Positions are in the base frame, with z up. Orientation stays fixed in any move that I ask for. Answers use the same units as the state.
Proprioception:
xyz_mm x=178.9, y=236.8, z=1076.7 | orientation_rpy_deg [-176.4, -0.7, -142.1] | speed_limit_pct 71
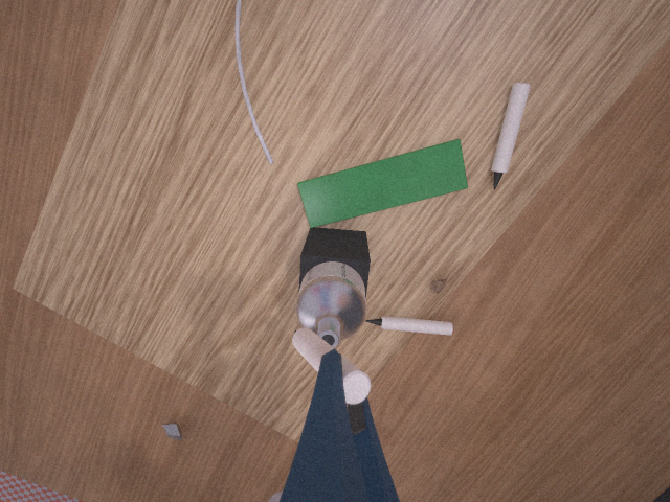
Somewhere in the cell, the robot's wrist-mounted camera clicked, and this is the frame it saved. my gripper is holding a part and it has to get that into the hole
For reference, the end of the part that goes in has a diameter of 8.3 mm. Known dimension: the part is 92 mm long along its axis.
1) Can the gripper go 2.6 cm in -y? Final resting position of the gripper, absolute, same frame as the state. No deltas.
x=178.9, y=210.8, z=1076.7

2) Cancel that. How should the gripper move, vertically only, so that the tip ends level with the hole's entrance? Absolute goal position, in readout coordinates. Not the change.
x=178.9, y=236.8, z=1076.2
